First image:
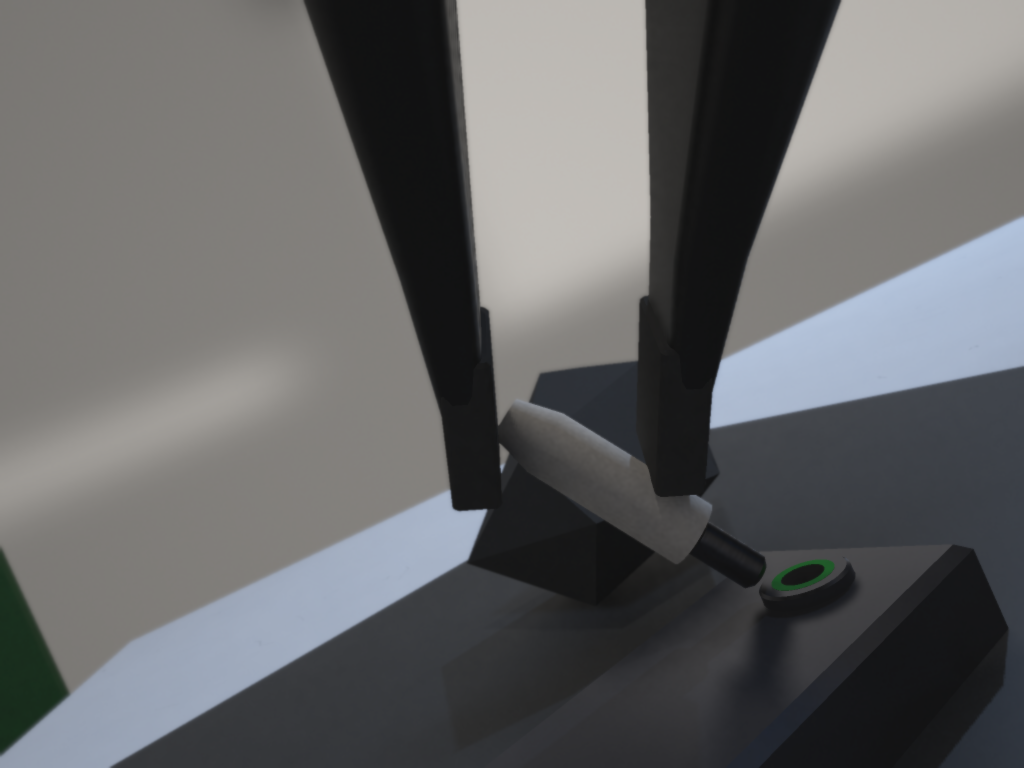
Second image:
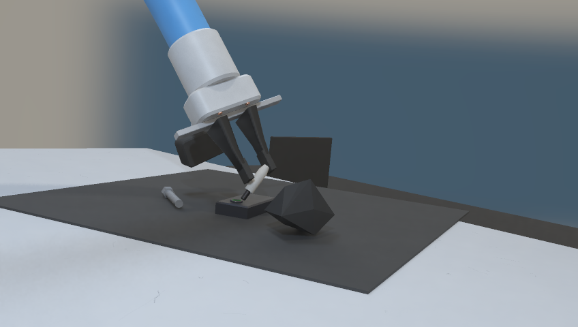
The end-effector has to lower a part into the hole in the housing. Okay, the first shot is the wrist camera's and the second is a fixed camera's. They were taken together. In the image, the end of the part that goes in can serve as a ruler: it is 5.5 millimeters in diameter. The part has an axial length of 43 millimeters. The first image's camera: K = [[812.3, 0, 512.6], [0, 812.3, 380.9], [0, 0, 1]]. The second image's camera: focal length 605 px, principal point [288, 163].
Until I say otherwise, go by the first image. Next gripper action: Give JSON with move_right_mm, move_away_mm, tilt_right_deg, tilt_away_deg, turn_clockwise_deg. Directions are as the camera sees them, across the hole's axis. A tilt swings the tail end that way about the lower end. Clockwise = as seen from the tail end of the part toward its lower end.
{"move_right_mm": 5.6, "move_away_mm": -2.6, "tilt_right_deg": 34, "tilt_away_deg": 2, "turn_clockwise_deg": 0}
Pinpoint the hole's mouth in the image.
[802, 574]
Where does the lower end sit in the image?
[758, 574]
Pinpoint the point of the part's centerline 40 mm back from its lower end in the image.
[523, 428]
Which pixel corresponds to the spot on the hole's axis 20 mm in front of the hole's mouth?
[744, 445]
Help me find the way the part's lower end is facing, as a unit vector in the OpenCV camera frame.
[0.85, 0.52, -0.07]
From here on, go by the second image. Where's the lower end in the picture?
[242, 199]
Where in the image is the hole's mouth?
[236, 200]
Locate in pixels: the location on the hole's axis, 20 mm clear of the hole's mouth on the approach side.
[238, 181]
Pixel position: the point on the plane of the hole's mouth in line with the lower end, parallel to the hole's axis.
[242, 200]
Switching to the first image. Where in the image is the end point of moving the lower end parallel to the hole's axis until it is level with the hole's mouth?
[762, 582]
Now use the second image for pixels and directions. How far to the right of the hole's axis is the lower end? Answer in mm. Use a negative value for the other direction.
6.1
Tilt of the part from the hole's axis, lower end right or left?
Left
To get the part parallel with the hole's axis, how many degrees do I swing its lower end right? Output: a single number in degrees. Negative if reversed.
31
